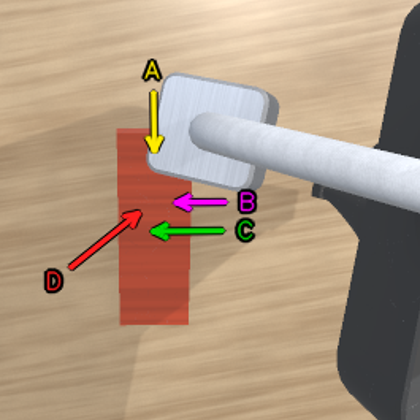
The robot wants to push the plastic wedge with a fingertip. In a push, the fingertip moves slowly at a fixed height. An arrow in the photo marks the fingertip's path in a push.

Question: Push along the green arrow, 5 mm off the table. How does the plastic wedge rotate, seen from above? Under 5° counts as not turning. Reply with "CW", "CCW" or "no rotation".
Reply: CW

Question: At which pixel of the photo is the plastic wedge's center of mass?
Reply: (153, 200)

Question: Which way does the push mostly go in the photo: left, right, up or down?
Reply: left
